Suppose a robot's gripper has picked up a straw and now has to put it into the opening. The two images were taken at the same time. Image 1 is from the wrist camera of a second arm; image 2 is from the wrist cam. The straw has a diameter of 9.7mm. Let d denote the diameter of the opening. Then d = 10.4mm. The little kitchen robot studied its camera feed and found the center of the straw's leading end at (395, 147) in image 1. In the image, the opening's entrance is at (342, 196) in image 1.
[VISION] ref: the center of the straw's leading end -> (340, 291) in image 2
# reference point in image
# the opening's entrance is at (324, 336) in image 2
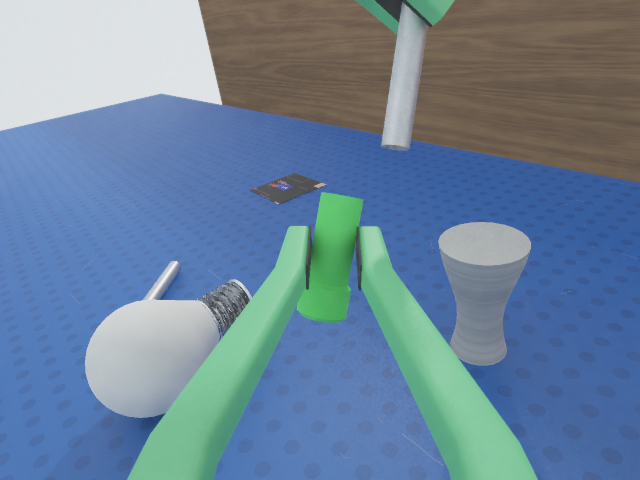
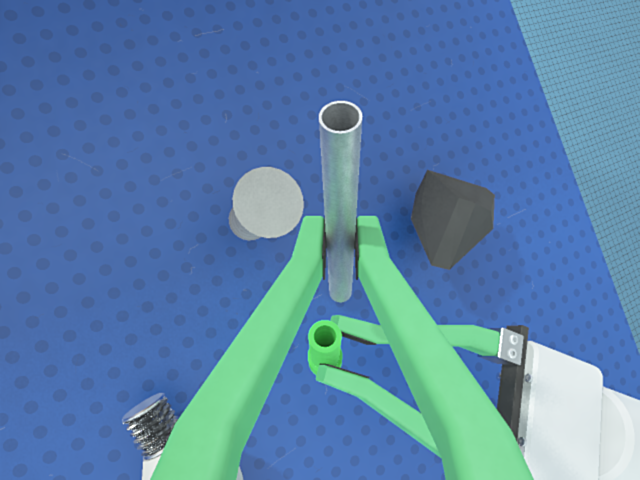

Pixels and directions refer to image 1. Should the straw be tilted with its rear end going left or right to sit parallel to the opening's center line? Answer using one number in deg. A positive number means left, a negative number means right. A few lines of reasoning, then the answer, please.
Tip at (395, 147)
30 mm back along its center line: (408, 59)
If it were straight, that would be at (411, 59)
The difference has a component of 3.3 px left
At about 2.97 px/mm, that's 3.3 / 2.97 = 1.1 mm
Its rear end leans asin(1.1 / 30) = 2° that way, so its tip points right
Answer: -2

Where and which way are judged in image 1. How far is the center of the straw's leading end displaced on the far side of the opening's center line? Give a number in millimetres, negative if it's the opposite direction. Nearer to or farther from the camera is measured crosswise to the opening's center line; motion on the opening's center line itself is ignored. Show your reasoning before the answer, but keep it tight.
Image 1: tip at (395, 147), opening at (342, 196)
Image 2: tip at (340, 291), opening at (324, 336)
Let g be the gap along the axis, d the offset away from image 1's camera, and s the offset to the right in image 1
s ≈ 15.0 mm
In image 1 it looks 19.4 mm out along the axis: 1.0 g - 0.03 d = 19.4
In image 2 it looks 6.9 mm across the axis (right is positive): -0.95 d + 0.32 s = 6.9
Solving: g = 19.3 mm, d = -2.2 mm
Answer: -2.2

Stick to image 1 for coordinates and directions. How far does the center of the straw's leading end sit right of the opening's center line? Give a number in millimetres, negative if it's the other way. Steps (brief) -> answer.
Tip at (395, 147), opening at (342, 196)
Gap along the axis ≈ 19.3 mm
Pushed straight in, it lands at (384, 203)
Its miss has a component of 42.9 px right
Scale that way ≈ 2.87 px/mm
Offset = 42.9 / 2.87 = 14.9 mm
Answer: 14.9
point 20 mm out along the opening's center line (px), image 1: (352, 139)
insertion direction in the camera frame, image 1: [-0.17, 0.98, 0.07]
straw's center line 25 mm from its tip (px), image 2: (340, 267)
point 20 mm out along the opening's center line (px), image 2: (324, 321)
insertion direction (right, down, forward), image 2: [0.01, 0.50, 0.87]
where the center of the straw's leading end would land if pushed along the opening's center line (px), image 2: (339, 308)
